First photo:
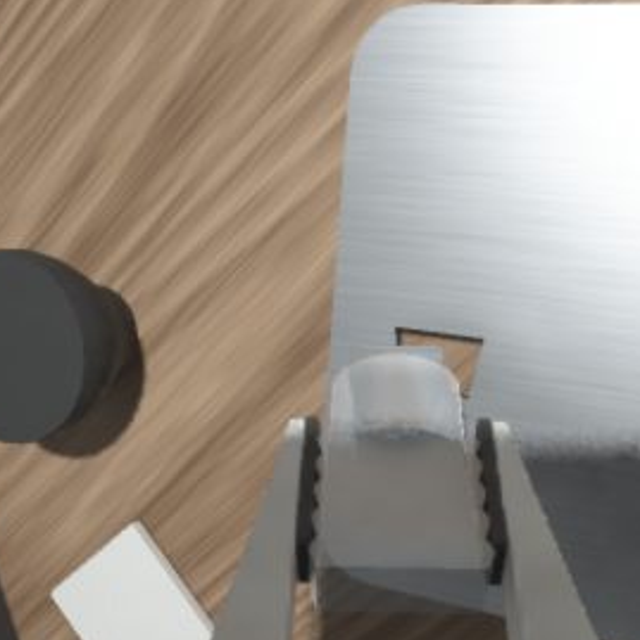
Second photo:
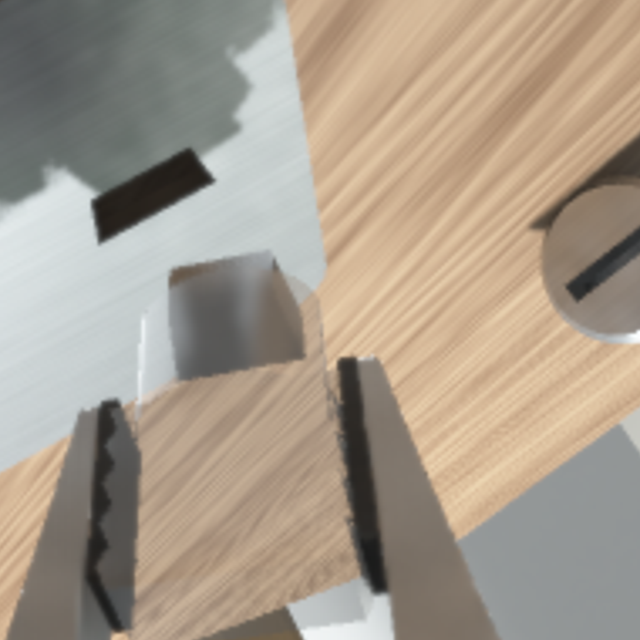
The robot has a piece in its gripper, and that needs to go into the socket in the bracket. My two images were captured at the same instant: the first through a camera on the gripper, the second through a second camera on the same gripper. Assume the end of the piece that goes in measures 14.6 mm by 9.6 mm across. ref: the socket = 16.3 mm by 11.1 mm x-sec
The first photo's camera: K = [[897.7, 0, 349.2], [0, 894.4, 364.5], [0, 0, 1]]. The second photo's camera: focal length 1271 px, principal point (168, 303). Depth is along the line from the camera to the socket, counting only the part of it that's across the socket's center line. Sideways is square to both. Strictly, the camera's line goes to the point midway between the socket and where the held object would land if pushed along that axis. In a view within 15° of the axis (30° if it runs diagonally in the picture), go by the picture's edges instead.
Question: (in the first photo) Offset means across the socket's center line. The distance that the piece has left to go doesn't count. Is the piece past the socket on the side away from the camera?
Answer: Yes
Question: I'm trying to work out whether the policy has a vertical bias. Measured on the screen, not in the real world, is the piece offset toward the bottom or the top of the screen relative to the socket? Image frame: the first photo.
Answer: Top
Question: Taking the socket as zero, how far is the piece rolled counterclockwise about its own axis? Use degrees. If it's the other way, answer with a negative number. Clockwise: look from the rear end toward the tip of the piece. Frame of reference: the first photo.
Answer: -1.4
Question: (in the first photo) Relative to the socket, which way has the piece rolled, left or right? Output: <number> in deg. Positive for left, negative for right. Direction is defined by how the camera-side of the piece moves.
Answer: -1.4
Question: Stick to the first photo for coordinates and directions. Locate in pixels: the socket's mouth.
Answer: (435, 363)
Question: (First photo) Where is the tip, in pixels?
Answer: (394, 367)
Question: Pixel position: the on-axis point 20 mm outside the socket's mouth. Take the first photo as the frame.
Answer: (400, 382)
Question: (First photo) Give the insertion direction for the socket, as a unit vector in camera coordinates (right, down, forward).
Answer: [0.37, -0.15, 0.92]
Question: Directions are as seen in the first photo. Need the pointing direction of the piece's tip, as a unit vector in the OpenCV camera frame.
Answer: [0.02, -0.65, 0.76]
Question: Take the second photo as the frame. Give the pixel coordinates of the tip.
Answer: (229, 289)
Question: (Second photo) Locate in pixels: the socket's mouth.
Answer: (149, 194)
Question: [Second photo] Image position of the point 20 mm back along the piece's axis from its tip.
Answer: (232, 415)
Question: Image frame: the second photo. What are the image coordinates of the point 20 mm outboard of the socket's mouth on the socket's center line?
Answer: (228, 334)
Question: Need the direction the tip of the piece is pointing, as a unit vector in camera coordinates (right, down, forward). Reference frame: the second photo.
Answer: [0.02, -0.65, 0.76]
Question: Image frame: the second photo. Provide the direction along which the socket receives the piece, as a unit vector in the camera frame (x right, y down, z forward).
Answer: [-0.44, -0.81, 0.39]
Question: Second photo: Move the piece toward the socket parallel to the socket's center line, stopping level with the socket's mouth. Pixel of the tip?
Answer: (171, 187)
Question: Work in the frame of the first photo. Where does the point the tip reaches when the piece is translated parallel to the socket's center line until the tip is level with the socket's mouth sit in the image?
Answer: (421, 354)
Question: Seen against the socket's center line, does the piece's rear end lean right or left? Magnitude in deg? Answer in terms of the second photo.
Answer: left, 18.0 degrees
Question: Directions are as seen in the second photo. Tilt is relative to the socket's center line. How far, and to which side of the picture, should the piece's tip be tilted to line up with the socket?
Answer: 18.0° to the left
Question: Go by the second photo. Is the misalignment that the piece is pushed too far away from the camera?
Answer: Yes
